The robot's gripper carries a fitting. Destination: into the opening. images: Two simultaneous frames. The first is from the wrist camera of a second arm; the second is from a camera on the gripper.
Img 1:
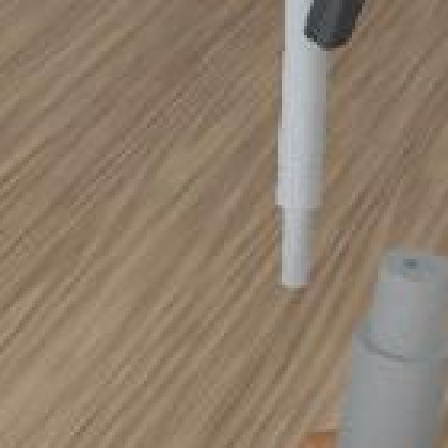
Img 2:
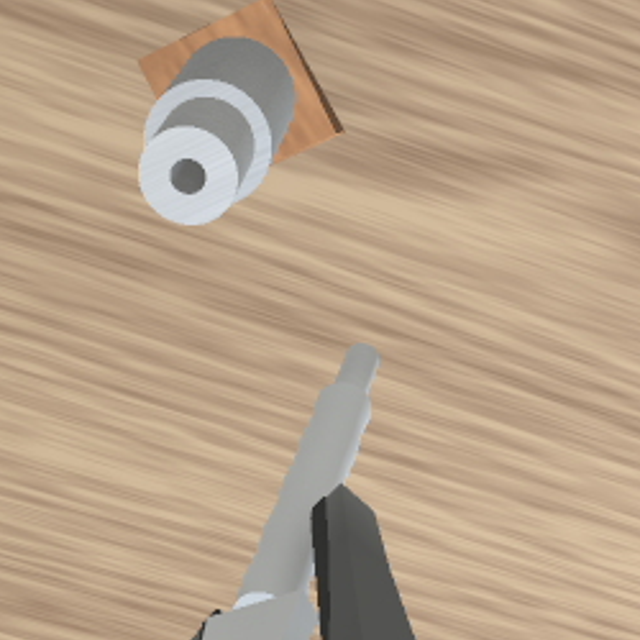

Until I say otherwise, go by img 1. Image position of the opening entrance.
(418, 264)
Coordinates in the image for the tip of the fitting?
(294, 282)
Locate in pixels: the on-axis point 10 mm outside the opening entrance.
(429, 202)
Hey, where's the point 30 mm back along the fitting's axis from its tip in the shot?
(305, 63)
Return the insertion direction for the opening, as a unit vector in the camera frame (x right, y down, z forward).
[-0.14, 0.88, 0.45]
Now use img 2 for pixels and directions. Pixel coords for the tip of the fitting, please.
(362, 357)
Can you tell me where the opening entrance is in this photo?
(187, 176)
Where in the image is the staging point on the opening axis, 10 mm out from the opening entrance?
(170, 205)
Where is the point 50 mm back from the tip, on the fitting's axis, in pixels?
(261, 621)
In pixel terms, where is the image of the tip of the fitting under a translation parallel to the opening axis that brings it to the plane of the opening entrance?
(366, 341)
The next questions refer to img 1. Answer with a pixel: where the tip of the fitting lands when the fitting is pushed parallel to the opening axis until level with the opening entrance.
(290, 312)
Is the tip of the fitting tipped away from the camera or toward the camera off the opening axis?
toward
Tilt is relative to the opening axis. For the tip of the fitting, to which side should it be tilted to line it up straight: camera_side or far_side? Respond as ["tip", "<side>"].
["tip", "far_side"]
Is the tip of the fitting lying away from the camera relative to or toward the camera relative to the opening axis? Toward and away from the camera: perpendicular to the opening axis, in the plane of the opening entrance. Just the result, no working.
toward
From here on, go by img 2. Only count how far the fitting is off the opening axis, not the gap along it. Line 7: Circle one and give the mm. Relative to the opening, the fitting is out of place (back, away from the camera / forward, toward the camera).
Back, away from the camera, 10.4 mm
